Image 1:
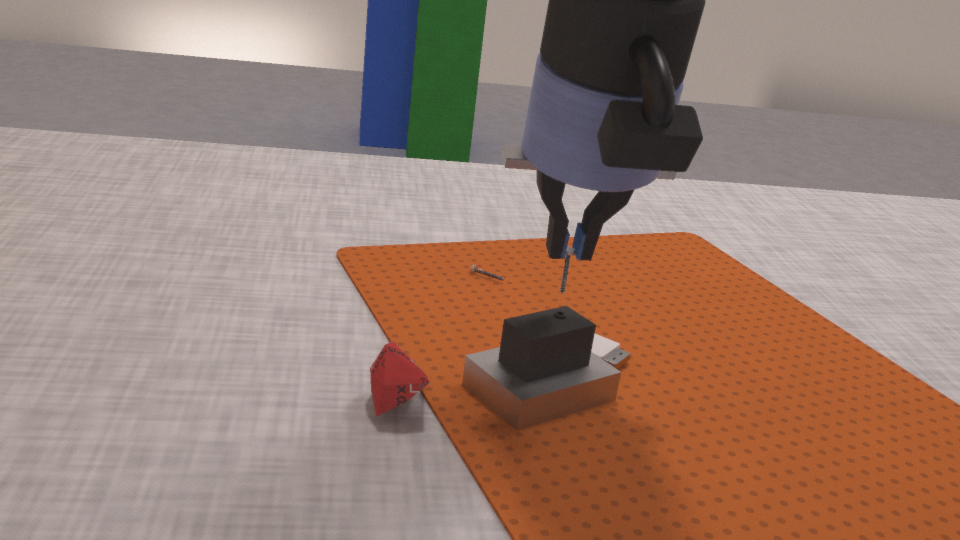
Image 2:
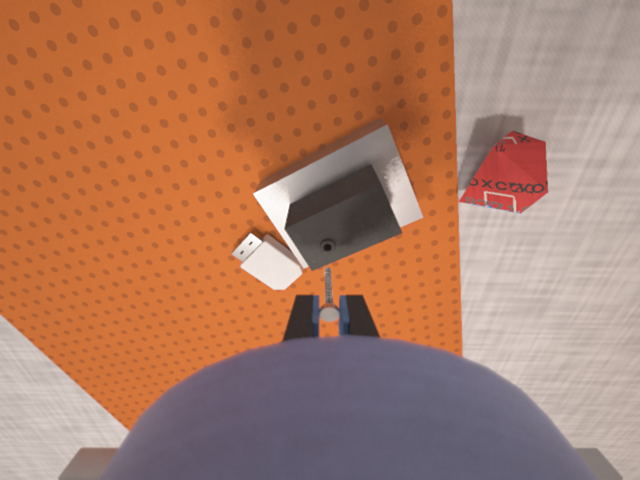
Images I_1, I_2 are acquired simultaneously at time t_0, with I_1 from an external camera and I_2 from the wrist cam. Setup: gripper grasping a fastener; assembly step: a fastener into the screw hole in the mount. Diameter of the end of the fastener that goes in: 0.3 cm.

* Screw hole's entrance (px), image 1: [560, 313]
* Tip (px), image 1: [562, 291]
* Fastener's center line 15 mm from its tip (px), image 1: [566, 268]
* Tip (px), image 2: [327, 269]
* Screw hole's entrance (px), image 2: [327, 247]
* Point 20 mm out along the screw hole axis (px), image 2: [328, 273]
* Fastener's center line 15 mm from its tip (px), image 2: [328, 292]
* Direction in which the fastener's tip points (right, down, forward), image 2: [0.00, -0.51, 0.86]
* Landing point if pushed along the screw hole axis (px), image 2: [327, 254]
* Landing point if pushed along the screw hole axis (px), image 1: [559, 310]
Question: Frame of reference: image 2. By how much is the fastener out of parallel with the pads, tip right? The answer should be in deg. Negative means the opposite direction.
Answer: 0
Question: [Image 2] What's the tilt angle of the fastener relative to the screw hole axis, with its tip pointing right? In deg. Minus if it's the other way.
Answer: 0
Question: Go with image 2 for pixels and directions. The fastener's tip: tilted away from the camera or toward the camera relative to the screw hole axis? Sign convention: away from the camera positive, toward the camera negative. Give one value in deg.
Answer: 0
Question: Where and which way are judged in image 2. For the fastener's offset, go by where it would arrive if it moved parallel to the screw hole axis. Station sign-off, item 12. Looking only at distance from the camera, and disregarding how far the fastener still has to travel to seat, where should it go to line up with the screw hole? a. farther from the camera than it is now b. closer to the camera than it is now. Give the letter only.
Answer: b
